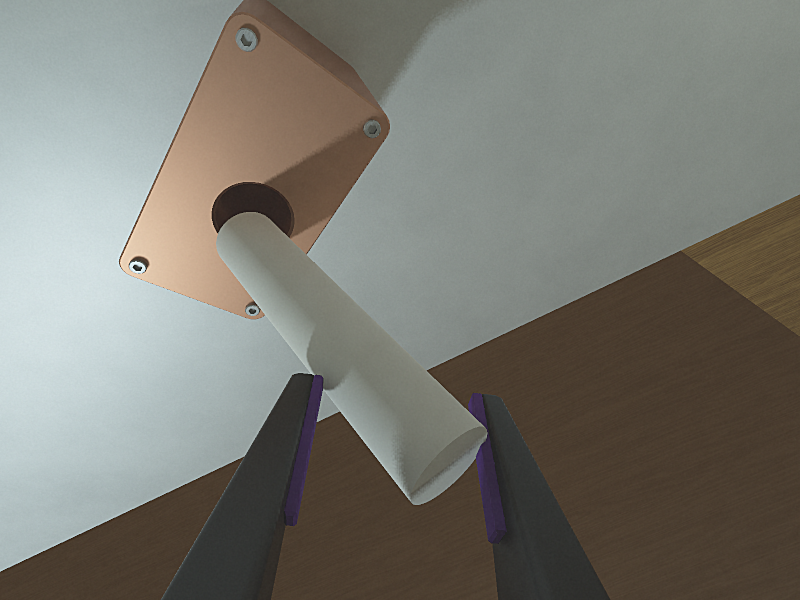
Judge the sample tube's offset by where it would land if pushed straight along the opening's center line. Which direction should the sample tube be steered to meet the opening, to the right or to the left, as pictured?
It should be steered to the right.
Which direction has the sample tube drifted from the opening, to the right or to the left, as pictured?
It has drifted to the left.
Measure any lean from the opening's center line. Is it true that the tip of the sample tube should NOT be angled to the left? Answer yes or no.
yes
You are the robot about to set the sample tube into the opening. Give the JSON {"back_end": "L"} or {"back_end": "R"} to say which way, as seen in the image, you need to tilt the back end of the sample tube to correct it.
{"back_end": "L"}
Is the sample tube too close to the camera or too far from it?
Too far
